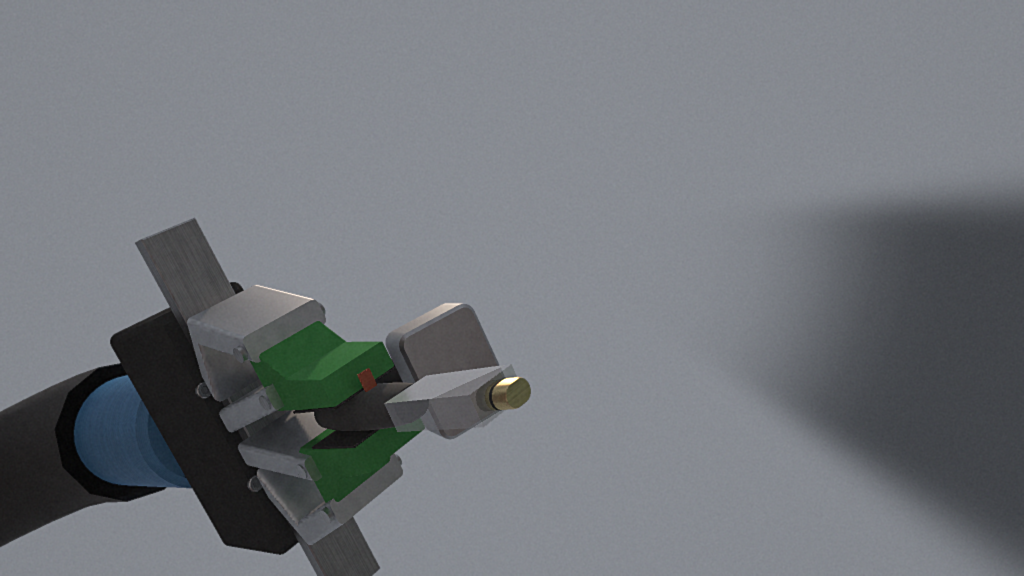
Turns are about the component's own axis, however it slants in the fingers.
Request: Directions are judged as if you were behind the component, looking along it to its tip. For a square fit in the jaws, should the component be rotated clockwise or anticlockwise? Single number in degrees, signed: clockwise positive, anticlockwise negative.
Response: +1.9
